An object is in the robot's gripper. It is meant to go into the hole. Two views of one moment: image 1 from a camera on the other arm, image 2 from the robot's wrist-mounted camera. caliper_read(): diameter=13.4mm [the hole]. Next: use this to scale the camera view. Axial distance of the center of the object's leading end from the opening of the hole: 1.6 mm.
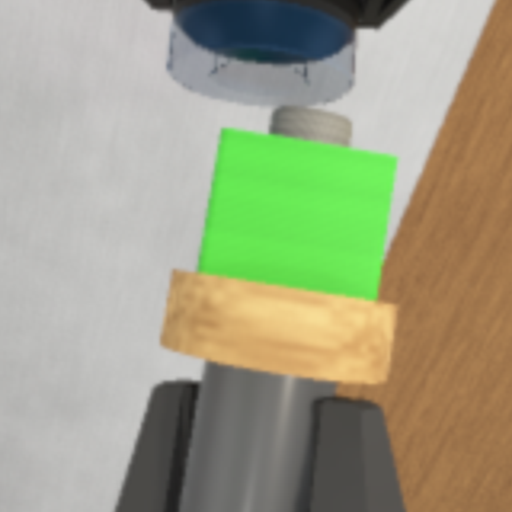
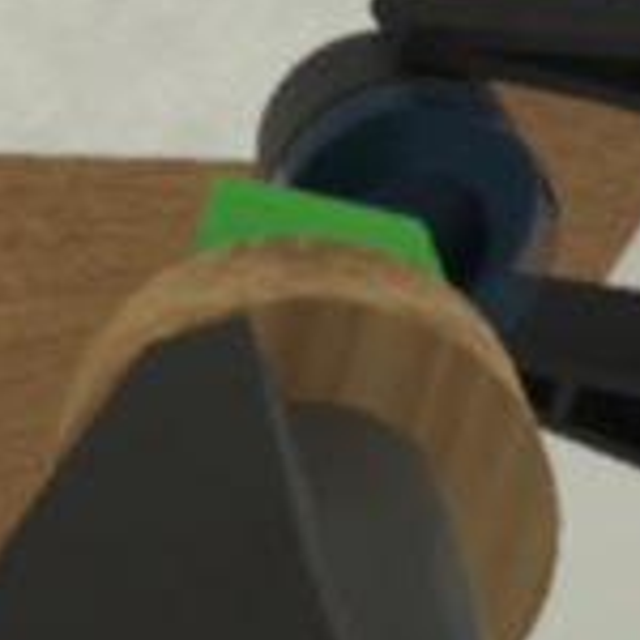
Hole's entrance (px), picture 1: [260, 80]
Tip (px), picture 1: [312, 116]
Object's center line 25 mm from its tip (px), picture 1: [287, 272]
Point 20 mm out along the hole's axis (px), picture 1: [248, 215]
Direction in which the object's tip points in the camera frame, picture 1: [0.16, -0.98, 0.09]
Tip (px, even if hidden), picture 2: [281, 308]
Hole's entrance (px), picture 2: [417, 243]
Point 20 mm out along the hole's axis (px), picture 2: [460, 355]
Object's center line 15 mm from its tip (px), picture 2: [287, 381]
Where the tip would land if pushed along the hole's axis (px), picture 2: [279, 299]
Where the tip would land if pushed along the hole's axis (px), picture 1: [313, 107]
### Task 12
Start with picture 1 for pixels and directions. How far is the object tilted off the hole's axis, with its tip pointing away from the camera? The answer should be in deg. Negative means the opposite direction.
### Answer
-4.2
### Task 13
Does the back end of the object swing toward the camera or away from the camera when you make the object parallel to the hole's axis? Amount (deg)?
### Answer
4.2° toward
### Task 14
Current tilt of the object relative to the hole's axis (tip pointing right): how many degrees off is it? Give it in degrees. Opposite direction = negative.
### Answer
+4.8
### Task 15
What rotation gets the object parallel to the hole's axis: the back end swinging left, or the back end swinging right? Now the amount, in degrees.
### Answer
4.8° right
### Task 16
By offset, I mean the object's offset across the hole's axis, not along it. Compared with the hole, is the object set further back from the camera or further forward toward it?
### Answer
Further back
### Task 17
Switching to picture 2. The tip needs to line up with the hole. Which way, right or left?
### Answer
Right
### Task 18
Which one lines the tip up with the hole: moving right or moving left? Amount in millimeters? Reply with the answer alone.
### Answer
13.9 mm right
